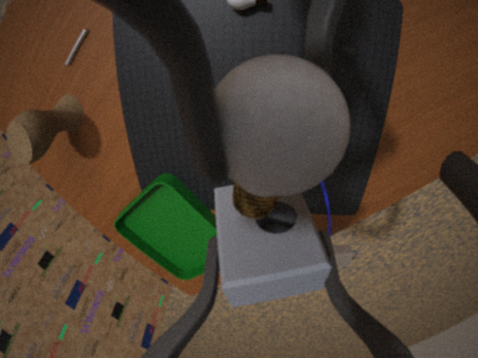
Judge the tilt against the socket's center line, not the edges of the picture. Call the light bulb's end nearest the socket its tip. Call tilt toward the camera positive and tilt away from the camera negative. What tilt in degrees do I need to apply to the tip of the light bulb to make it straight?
+14°
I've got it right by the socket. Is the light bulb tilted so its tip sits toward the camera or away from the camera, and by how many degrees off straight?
Tip away from the camera, 14°
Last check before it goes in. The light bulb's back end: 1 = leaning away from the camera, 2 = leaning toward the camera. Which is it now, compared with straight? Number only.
2
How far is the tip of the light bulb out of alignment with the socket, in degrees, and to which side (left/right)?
13 degrees, left
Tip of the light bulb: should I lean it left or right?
Right.
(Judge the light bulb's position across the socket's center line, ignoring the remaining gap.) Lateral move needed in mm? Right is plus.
6.2 mm
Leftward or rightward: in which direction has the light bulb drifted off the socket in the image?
Leftward
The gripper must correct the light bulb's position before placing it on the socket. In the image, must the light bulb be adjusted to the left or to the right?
To the right
